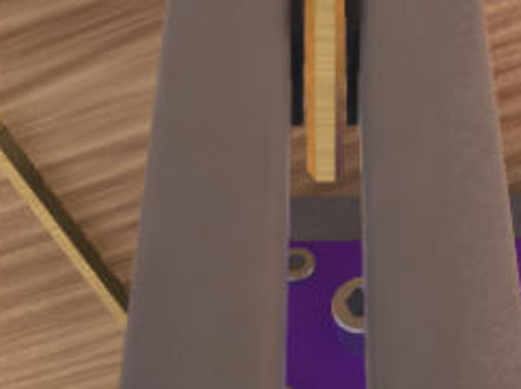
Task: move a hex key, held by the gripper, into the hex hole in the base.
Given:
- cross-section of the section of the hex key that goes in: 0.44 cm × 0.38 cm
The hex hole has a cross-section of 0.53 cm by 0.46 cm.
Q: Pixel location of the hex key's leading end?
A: (325, 171)
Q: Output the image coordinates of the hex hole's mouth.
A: (363, 302)
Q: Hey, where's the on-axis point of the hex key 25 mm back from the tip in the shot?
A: (324, 13)
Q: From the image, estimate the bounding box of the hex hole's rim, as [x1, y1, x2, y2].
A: [345, 287, 382, 317]
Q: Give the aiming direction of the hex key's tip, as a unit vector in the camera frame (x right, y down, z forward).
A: [0.00, 0.83, 0.55]
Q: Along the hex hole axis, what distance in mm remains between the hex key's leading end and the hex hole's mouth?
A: 33.1 mm
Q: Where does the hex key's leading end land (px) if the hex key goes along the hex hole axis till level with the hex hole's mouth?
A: (358, 323)
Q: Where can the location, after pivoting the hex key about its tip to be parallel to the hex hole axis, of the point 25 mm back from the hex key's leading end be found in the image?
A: (295, 32)
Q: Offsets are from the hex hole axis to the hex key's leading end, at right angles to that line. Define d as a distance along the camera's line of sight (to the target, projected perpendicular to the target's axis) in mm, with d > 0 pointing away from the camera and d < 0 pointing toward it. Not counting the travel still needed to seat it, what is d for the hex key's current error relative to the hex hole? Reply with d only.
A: -3.0
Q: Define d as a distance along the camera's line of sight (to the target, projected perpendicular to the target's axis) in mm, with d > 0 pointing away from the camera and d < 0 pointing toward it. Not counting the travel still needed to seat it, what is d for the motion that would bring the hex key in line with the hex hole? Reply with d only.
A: 3.0
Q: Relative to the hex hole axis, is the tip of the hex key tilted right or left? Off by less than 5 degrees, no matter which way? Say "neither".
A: Left
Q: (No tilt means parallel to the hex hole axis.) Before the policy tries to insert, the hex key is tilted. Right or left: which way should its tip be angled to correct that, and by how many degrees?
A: Right, 9 degrees
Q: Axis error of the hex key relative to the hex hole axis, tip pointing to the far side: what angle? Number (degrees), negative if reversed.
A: -5
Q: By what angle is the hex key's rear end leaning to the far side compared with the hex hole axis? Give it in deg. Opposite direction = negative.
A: 5
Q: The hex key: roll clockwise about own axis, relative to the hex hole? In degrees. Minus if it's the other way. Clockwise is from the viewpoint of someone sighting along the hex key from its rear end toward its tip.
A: -5
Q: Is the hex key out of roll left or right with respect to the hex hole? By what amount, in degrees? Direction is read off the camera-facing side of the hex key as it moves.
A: Right, 5 degrees
